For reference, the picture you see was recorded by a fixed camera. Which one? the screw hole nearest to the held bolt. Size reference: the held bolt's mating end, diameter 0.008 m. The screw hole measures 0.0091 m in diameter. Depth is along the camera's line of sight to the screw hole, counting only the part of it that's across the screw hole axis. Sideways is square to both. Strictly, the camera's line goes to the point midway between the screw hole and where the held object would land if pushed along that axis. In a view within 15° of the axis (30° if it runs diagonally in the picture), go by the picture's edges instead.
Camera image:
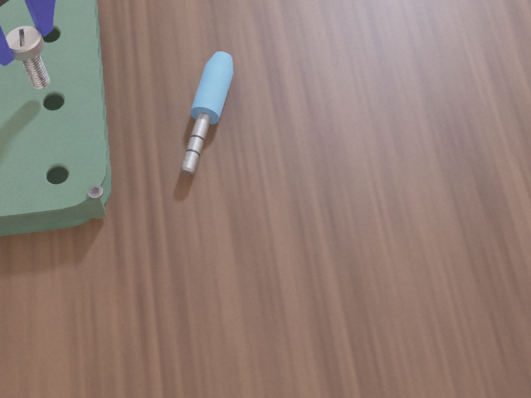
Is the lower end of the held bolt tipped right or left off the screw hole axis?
right

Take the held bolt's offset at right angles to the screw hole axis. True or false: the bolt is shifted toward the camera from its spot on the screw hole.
False

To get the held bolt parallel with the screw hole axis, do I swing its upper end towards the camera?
yes

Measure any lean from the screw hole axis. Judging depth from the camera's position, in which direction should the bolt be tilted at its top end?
Toward the camera's position

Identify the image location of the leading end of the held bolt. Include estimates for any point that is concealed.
(41, 82)

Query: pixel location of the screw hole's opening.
(53, 100)

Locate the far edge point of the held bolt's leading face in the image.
(39, 77)

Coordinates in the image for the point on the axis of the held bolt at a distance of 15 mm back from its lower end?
(30, 57)

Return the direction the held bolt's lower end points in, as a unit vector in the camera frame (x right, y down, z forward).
[0.11, 0.59, 0.80]

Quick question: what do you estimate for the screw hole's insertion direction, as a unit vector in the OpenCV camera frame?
[-0.02, 0.48, 0.88]

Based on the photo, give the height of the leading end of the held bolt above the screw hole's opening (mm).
7.2 mm

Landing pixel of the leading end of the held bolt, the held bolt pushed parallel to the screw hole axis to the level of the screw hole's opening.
(44, 92)
